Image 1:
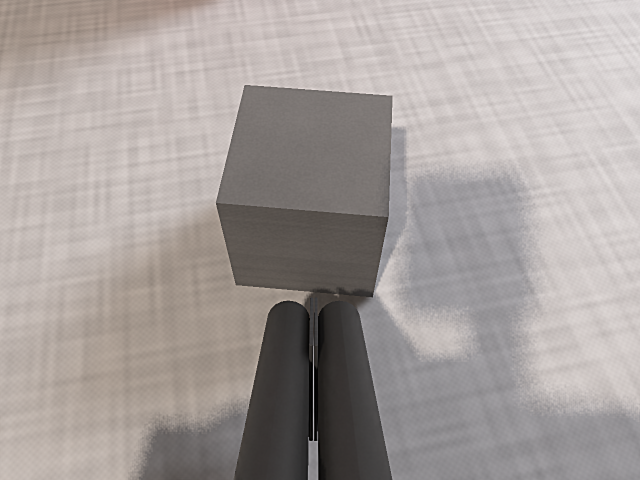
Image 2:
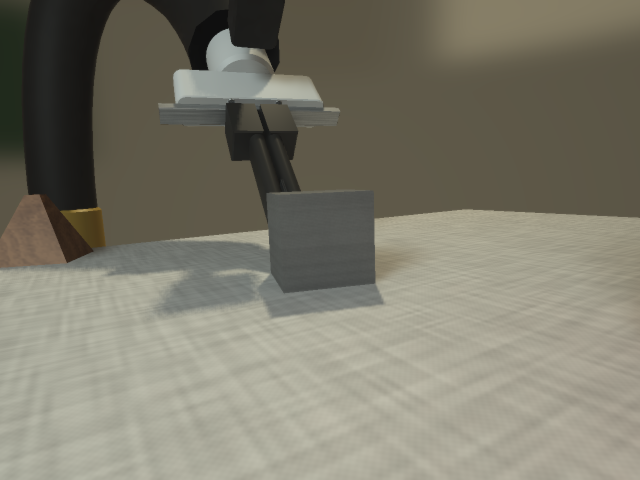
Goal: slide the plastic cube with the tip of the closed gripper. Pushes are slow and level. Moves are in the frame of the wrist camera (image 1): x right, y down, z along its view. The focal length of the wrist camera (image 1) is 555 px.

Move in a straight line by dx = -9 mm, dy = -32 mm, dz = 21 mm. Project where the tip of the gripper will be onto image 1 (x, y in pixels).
(280, 207)

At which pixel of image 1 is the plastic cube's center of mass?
(310, 194)

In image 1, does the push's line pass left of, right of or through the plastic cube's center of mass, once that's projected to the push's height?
Left of it

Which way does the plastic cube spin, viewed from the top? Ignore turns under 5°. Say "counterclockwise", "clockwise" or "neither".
clockwise
